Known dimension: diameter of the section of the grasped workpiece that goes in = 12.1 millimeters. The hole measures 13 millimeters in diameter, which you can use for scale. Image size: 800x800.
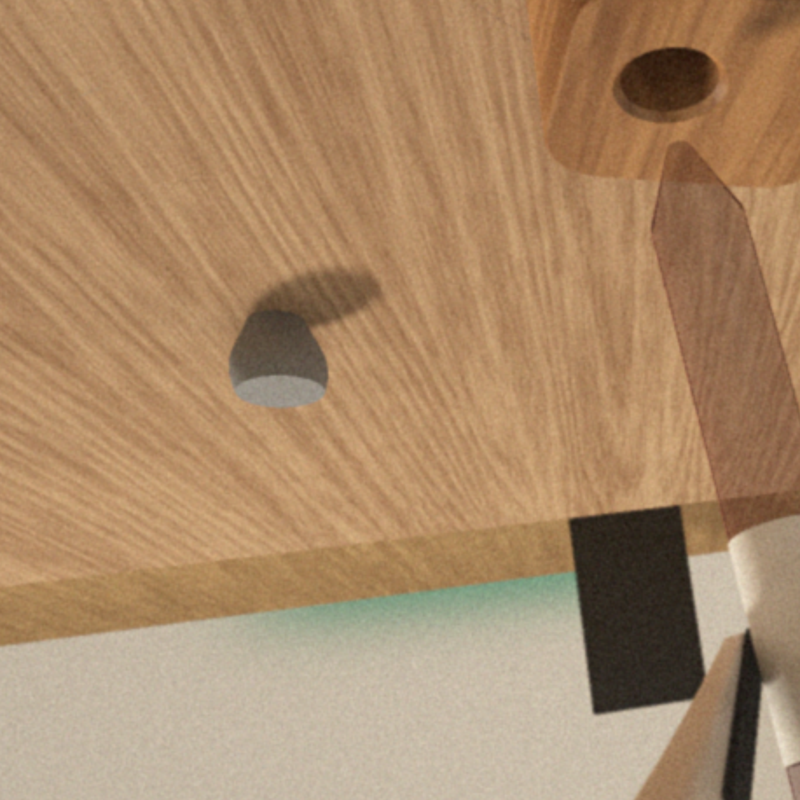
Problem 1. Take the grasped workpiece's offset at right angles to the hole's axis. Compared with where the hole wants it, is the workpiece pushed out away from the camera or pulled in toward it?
Pulled in
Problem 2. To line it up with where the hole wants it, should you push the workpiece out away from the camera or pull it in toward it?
Push out
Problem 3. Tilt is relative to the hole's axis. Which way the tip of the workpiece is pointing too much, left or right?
It points too much to the left.
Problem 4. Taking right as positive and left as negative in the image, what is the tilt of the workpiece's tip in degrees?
-5°
